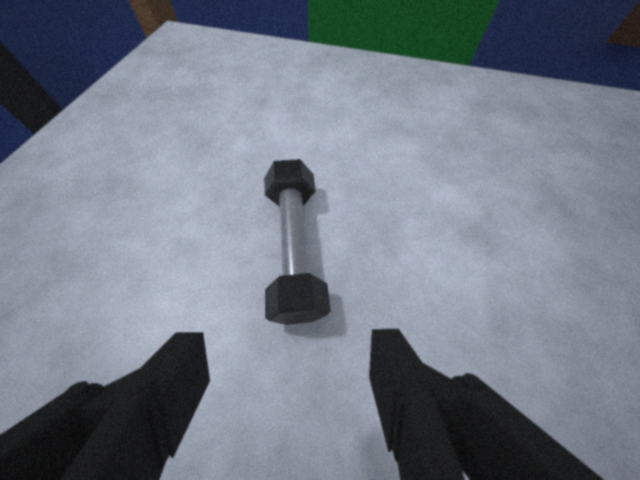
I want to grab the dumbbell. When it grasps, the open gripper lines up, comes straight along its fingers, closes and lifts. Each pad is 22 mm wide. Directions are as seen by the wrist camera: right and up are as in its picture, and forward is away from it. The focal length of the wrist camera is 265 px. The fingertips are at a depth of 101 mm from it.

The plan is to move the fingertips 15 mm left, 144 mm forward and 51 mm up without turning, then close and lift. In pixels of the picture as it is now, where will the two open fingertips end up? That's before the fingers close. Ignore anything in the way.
(257, 233) and (324, 232)

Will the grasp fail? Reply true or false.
true

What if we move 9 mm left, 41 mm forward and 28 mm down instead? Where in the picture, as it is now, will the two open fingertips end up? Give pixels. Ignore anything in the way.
(223, 375) and (339, 372)

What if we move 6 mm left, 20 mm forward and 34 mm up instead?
(212, 262) and (348, 260)

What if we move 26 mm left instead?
(139, 356) and (302, 353)

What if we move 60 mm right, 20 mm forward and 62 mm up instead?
(358, 201) and (493, 200)

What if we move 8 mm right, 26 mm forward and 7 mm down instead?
(246, 348) and (375, 345)

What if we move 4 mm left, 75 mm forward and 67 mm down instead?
(248, 408) and (342, 406)

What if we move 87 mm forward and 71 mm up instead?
(259, 202) and (347, 202)
